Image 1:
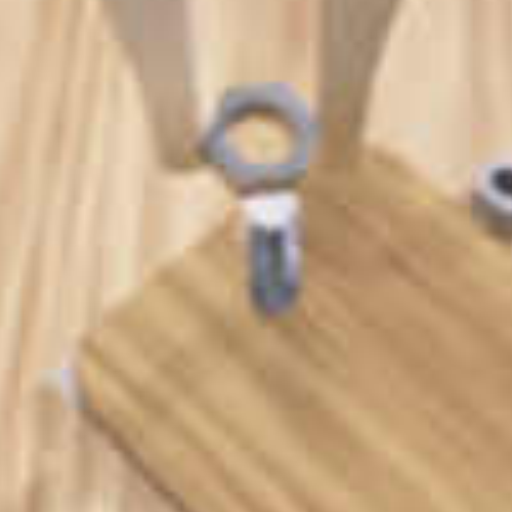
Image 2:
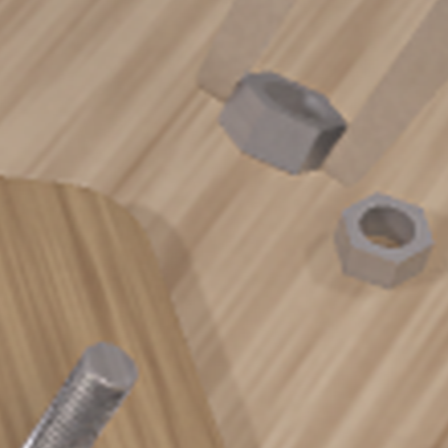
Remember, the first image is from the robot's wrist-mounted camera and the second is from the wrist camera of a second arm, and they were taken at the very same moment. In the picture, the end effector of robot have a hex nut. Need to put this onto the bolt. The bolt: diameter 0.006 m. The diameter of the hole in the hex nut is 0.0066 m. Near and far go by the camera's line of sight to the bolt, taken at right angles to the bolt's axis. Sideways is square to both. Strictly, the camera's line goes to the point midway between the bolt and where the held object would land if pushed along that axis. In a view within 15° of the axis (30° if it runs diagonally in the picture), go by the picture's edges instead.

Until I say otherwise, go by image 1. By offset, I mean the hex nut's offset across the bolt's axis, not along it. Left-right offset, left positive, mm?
1 mm

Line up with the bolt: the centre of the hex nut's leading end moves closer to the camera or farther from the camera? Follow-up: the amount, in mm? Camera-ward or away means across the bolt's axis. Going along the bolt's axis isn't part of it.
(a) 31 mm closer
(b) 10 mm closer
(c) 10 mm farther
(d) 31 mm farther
c

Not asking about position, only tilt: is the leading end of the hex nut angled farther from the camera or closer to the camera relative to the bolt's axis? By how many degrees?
14 deg farther

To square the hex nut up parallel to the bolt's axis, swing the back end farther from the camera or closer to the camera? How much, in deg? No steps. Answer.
14 deg farther

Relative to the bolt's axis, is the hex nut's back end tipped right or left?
right

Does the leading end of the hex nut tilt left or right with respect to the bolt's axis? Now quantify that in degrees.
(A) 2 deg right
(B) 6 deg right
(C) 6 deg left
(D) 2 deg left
C

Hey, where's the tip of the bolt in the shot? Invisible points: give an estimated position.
(268, 206)

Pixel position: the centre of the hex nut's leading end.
(257, 150)

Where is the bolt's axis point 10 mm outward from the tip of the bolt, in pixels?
(266, 154)

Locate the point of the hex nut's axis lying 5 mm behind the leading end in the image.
(261, 131)

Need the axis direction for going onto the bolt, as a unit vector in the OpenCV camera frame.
[0.00, 0.29, 0.96]

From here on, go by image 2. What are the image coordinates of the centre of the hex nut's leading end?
(269, 146)

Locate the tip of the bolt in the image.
(112, 364)

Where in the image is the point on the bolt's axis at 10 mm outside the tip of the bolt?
(156, 296)

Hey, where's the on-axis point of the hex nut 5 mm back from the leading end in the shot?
(294, 101)

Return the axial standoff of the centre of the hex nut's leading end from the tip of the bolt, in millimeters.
25

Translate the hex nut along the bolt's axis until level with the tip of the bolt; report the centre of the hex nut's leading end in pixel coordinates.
(155, 318)

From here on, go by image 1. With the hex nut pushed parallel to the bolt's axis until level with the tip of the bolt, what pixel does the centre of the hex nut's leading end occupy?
(262, 281)

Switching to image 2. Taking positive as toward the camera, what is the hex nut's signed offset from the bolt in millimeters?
-10 mm
